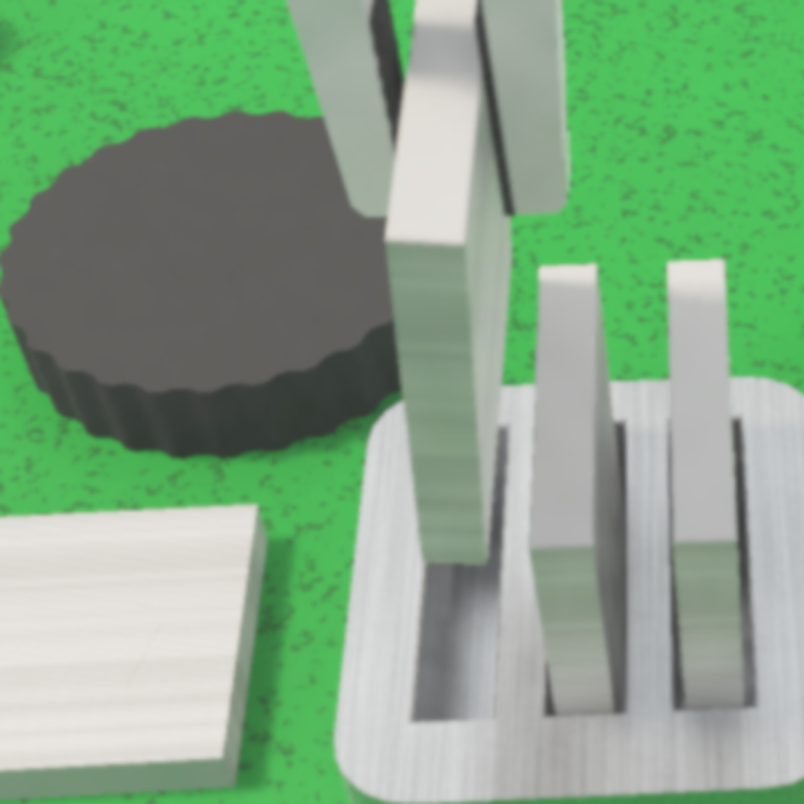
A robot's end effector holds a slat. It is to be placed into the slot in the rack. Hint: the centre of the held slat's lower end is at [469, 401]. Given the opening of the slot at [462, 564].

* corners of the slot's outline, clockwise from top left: [435, 428], [507, 425], [492, 717], [411, 721]
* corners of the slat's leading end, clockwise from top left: [453, 255], [511, 258], [486, 565], [421, 563]
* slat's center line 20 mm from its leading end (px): [458, 249]
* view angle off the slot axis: 43°
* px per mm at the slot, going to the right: 9.2
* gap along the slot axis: 0.025 m
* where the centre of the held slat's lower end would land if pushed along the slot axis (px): [501, 574]
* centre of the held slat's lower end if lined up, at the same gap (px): [426, 392]
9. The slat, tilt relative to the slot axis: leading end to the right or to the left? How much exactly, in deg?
4° left
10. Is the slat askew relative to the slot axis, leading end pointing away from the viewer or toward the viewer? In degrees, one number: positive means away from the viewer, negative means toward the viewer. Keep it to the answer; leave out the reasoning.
+5
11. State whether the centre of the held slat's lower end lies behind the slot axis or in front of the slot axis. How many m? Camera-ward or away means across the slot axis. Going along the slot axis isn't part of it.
0.002 m in front
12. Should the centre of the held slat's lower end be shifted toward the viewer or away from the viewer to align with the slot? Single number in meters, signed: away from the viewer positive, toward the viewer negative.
+0.002
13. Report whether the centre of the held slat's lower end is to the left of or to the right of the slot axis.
right
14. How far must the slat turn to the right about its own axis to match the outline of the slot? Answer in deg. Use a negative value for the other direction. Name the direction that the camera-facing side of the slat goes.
+1
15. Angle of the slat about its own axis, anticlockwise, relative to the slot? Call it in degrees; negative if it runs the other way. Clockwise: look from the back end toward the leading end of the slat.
-1
